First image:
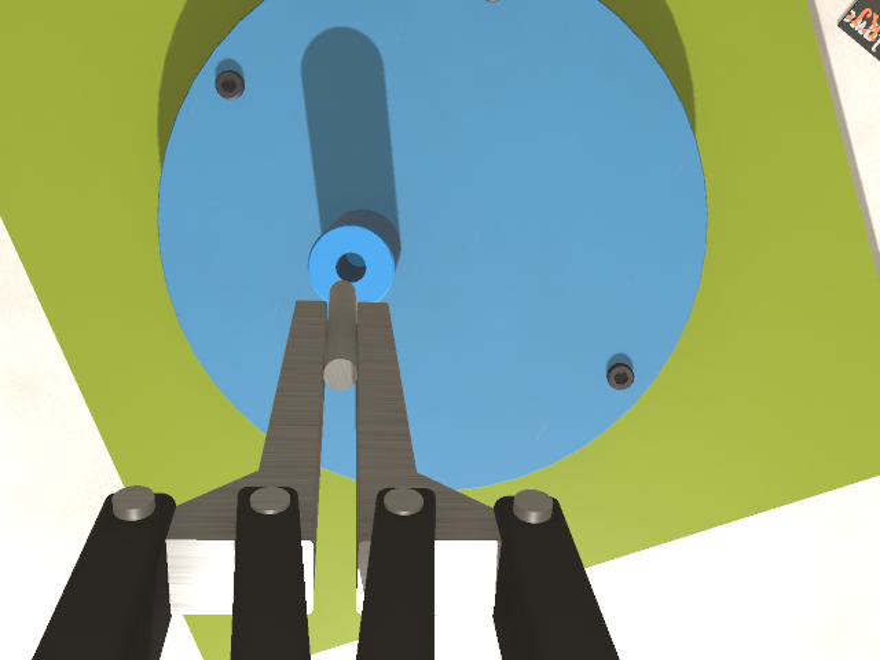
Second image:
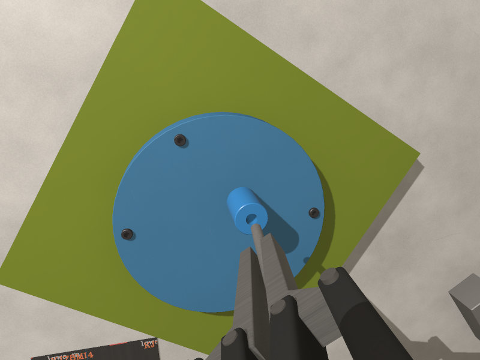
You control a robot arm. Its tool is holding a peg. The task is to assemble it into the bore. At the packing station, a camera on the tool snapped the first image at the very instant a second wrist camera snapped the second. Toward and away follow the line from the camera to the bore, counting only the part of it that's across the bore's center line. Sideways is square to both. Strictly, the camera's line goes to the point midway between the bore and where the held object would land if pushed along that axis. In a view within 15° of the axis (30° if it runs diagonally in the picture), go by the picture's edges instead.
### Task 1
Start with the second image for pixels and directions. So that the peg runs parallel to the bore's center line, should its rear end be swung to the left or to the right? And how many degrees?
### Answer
6° right
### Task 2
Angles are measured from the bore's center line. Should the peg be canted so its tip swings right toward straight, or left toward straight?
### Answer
Left
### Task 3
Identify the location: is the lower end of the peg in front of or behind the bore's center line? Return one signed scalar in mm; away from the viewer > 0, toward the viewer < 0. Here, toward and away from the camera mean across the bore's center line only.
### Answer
-2.4
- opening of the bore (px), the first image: [351, 267]
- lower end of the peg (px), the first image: [342, 292]
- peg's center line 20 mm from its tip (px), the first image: [341, 321]
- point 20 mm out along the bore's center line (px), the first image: [340, 285]
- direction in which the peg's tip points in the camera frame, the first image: [-0.09, -0.29, 0.95]
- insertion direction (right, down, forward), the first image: [0.01, -0.23, 0.97]
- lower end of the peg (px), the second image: [256, 228]
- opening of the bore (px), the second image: [251, 219]
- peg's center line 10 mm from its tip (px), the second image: [258, 238]
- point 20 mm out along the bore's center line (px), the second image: [261, 236]
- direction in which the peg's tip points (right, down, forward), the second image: [-0.08, -0.32, 0.94]
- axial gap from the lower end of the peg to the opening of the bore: 15.0 mm
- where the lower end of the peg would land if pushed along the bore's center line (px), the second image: [249, 216]
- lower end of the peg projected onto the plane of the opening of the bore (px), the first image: [350, 278]
